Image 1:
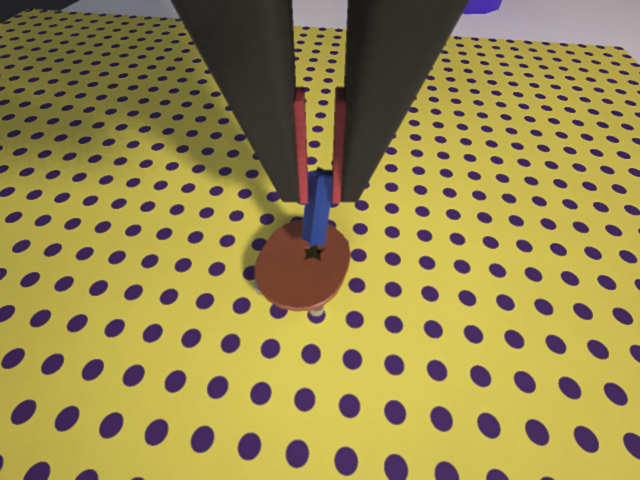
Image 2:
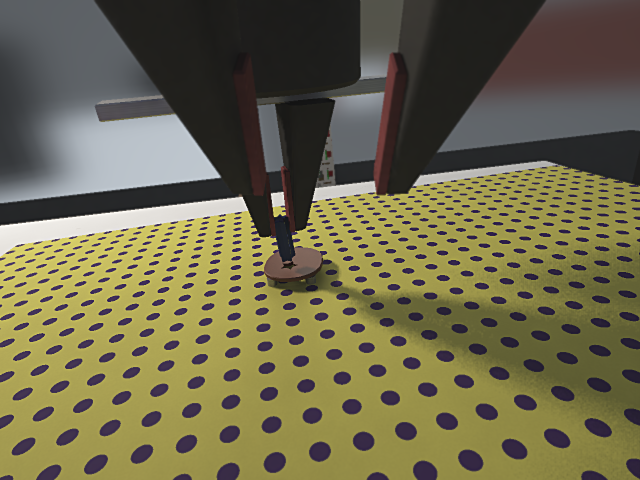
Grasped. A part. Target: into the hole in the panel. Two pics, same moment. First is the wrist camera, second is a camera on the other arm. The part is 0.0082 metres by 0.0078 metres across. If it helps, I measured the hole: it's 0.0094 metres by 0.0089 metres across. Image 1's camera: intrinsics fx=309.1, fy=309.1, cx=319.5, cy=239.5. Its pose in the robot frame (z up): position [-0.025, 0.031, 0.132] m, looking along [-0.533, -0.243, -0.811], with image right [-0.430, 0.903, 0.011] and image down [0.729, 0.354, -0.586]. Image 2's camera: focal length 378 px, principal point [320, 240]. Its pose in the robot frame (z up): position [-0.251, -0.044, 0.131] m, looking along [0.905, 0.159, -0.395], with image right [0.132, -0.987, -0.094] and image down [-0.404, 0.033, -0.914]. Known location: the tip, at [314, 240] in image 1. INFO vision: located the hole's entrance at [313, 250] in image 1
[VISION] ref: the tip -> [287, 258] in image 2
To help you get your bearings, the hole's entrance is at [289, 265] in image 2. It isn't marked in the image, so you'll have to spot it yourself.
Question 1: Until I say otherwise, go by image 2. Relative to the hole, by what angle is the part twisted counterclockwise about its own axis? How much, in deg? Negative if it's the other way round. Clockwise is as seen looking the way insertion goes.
21
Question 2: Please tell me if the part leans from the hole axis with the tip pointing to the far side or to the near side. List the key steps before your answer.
If it were straight, the part would be seen about 65° from end-on
It's seen about 49° from end-on
Its top leans 65 - 49 = 16° to the near side, so its tip points to the far side
Answer: Far side
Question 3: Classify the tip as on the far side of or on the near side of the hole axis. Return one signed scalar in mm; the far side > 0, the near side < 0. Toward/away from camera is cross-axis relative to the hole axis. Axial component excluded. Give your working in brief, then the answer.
Image 2: tip at [287, 258], hole at [289, 265]
Image 1: tip at [314, 240], hole at [313, 250]
Let g be the gap along the axis, d the offset away from image 2's camera, and s the offset to the right in image 2
s ≈ -0.1 mm
In image 2 it looks 3.9 mm out along the axis: 0.89 g + 0.45 d = 3.9
In image 1 it looks 3.4 mm out along the axis: 0.56 g - 0.82 d + 0.16 s = 3.4
Solving: g = 4.8 mm, d = -0.9 mm
Answer: -0.9
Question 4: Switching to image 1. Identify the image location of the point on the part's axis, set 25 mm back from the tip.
[322, 174]
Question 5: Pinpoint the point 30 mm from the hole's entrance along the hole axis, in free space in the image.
[312, 189]
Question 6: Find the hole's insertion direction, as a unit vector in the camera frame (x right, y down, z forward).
[-0.01, 0.59, 0.81]
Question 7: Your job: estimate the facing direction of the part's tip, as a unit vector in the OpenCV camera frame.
[-0.11, 0.78, 0.62]
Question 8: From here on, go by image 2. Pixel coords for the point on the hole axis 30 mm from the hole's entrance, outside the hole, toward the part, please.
[281, 211]
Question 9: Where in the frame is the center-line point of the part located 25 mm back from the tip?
[279, 219]
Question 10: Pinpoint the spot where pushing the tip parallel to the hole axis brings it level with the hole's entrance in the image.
[288, 266]
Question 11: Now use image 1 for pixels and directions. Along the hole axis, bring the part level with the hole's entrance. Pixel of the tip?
[314, 248]
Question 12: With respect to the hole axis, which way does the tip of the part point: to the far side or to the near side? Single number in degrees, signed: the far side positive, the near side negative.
-15
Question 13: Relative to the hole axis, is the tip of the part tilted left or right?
Left
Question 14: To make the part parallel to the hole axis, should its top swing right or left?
Left
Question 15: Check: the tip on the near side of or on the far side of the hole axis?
Far side
